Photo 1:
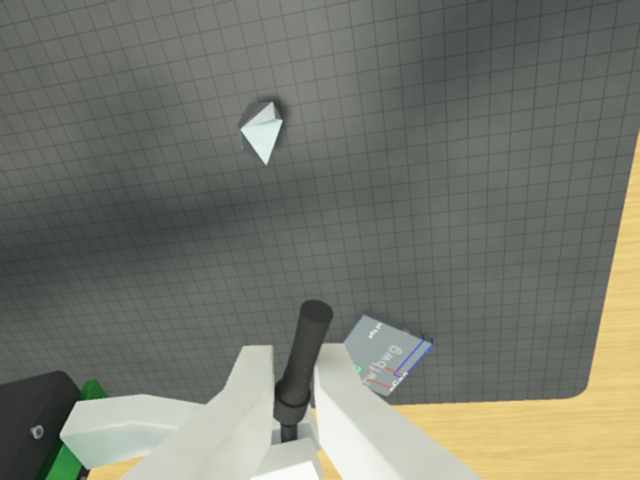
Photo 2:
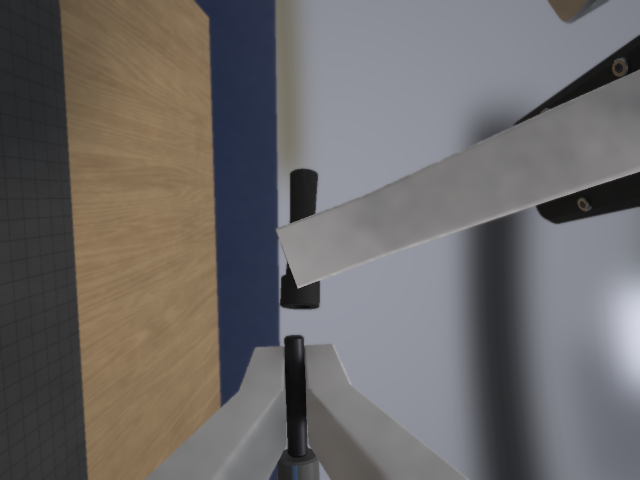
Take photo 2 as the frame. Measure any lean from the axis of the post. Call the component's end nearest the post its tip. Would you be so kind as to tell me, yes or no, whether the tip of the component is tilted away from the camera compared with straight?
No
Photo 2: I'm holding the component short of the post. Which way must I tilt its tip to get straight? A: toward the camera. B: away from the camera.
B
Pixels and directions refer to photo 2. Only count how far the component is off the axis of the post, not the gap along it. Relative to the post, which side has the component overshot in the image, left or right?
Right
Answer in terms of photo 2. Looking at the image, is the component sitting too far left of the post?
No
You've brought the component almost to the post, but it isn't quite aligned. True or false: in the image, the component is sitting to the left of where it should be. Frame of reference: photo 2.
False
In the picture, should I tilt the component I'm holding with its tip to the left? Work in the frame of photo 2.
No
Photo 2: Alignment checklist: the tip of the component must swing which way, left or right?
right
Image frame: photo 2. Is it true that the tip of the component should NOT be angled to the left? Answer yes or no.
yes
